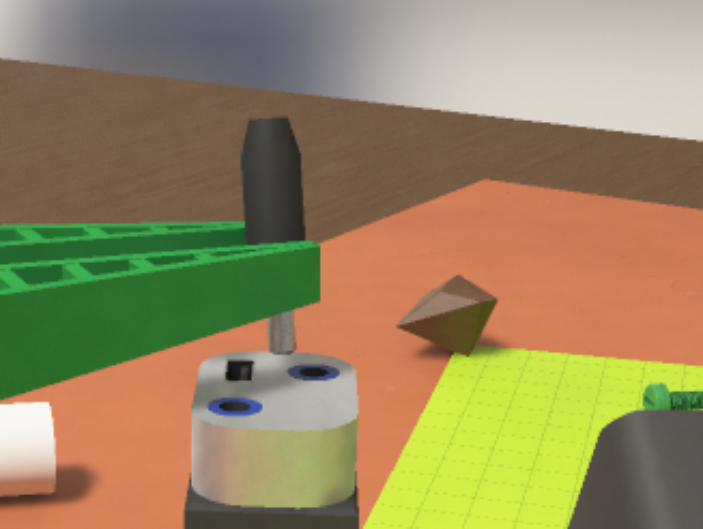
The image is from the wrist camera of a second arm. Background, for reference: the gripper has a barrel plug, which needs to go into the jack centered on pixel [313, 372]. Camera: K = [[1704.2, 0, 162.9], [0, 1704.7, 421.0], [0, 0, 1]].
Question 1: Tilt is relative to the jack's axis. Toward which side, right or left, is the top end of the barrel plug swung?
left

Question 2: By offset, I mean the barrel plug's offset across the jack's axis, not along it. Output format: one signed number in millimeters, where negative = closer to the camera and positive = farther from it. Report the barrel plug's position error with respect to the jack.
-2.9

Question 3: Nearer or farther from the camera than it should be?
nearer

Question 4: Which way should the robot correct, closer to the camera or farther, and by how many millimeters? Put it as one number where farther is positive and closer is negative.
+2.9 mm

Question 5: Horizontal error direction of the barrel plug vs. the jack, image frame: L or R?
L

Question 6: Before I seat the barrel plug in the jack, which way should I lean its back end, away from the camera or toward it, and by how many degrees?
Toward the camera, by 11 degrees.

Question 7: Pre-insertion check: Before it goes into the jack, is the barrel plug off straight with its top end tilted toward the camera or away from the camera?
Its top end is tilted 11° away from the camera.

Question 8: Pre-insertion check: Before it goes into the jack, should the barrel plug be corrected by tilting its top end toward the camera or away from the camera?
Its top end should be tilted 11° toward the camera.
